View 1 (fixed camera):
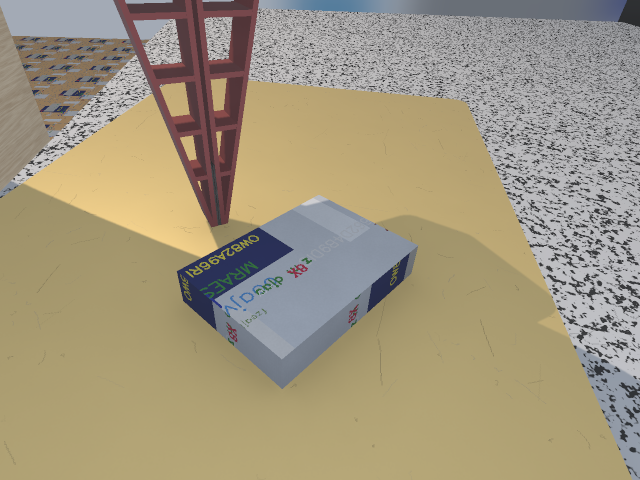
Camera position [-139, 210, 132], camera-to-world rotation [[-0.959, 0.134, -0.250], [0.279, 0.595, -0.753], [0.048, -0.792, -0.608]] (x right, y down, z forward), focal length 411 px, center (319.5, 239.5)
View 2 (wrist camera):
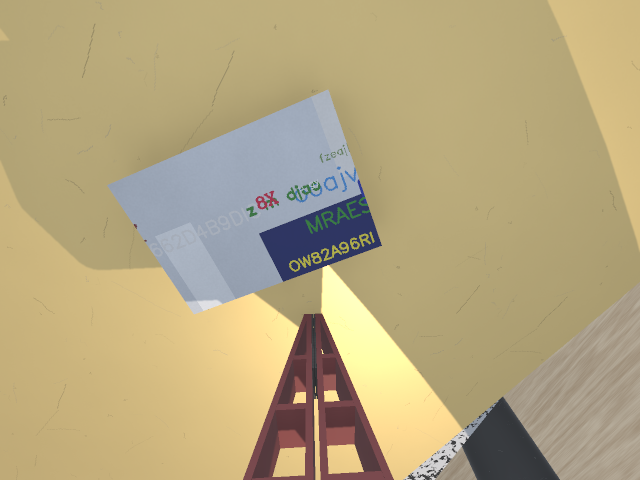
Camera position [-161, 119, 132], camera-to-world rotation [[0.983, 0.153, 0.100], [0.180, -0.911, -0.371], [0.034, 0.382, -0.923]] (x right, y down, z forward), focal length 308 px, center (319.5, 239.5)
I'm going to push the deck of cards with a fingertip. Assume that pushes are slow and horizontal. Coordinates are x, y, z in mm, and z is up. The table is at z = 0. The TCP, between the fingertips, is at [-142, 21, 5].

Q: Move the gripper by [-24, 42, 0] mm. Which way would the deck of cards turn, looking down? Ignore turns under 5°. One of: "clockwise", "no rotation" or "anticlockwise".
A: no rotation

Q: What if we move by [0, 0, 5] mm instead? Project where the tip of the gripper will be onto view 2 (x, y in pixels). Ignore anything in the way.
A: [314, 333]
